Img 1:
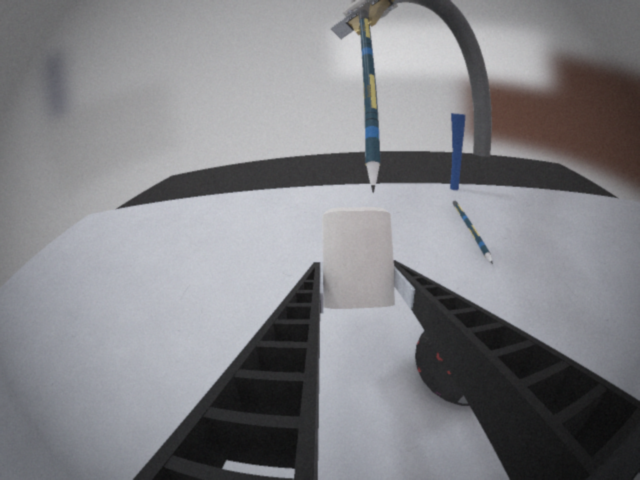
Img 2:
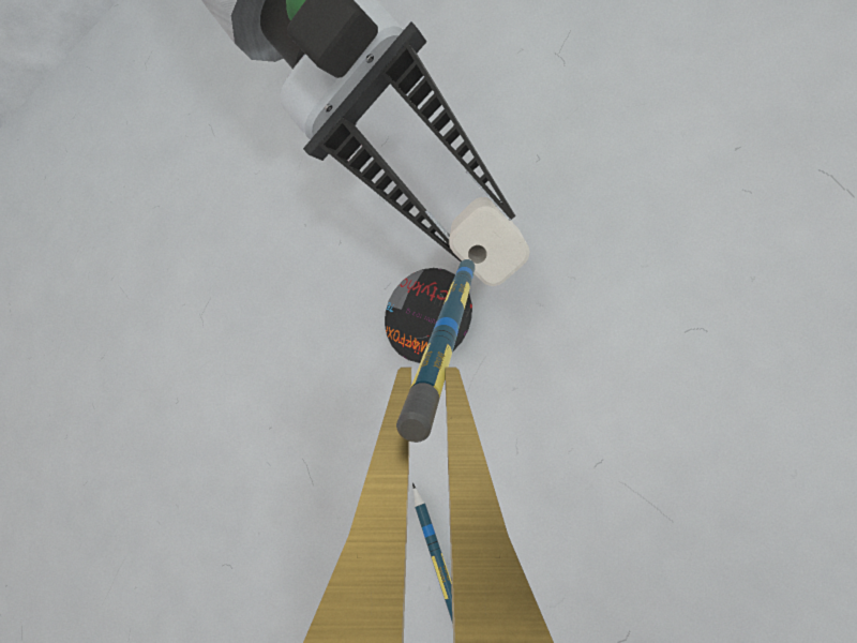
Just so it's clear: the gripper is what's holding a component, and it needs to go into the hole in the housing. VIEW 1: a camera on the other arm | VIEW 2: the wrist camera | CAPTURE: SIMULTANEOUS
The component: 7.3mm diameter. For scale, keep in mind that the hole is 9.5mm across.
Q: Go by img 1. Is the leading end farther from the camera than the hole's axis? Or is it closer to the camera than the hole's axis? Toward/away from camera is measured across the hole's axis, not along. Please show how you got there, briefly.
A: Img 1: leading end at (373, 193), hole at (367, 216)
Img 2: leading end at (469, 259), hole at (477, 254)
Let g be the gap along the axis, d the offset away from img 1's camera, and s the offset to the right in img 1
s ≈ 3.3 mm
In img 1 it looks 10.6 mm out along the axis: 0.97 g - 0.25 d = 10.6
In img 2 it looks 2.0 mm out along the axis: 0.23 g + 0.88 d + 0.42 s = 2.0
Solving: g = 10.4 mm, d = -2.0 mm
=> Closer
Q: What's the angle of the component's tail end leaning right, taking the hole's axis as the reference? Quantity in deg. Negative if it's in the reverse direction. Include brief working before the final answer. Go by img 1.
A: Leading end at (373, 193)
50 mm back along its center line: (370, 105)
If it were straight, that would be at (364, 108)
The difference has a component of 7.0 px right
At about 1.85 px/mm, that's 7.0 / 1.85 = 3.8 mm
Its tail end leans asin(3.8 / 50) = 4° that way, so its leading end points left
=> 4
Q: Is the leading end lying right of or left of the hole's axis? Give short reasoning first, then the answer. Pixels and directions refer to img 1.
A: Leading end at (373, 193), hole at (367, 216)
Gap along the axis ≈ 10.4 mm
Pushed straight in, it lands at (374, 214)
Its miss has a component of 7.2 px right
Scale that way ≈ 2.18 px/mm
Offset = 7.2 / 2.18 = 3.3 mm
=> Right
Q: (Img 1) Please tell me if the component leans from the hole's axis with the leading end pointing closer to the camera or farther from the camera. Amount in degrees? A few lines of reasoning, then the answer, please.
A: Leading end at (373, 193)
50 mm back along its center line: (370, 105)
If it were straight, that would be at (364, 108)
The difference has a component of 2.6 px closer to the camera
At about 1.13 px/mm, that's 2.6 / 1.13 = 2.3 mm
Its tail end leans asin(2.3 / 50) = 3° that way, so its leading end points farther from the camera
=> 3° farther
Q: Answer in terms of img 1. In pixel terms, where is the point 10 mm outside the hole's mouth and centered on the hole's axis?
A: (366, 195)
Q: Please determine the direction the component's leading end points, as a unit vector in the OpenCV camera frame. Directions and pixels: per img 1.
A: [-0.05, 0.99, -0.10]
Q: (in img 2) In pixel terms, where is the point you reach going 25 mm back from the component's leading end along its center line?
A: (465, 273)
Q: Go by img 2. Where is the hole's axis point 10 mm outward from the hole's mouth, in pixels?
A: (477, 259)
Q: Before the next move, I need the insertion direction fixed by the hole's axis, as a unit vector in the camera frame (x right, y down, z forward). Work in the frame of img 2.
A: [0.07, -0.36, 0.93]
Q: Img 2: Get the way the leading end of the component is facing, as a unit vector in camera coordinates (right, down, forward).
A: [0.16, -0.36, 0.92]
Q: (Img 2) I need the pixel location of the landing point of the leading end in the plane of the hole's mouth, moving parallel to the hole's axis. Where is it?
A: (469, 254)
